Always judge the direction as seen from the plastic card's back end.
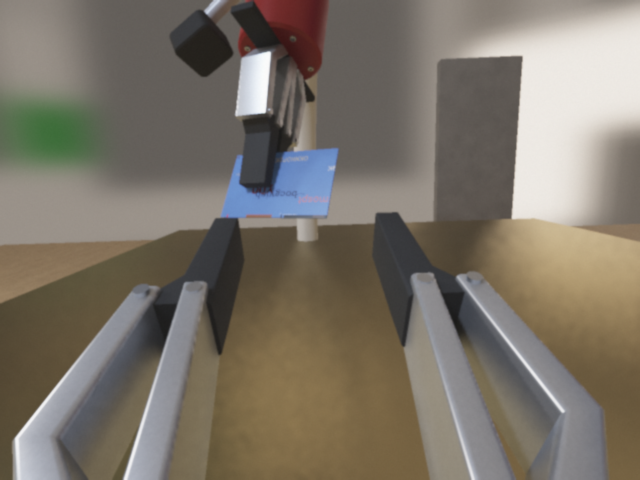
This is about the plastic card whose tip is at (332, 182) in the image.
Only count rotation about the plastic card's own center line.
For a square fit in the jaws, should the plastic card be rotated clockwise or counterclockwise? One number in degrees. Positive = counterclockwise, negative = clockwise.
-8
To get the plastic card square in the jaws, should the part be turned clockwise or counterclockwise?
clockwise
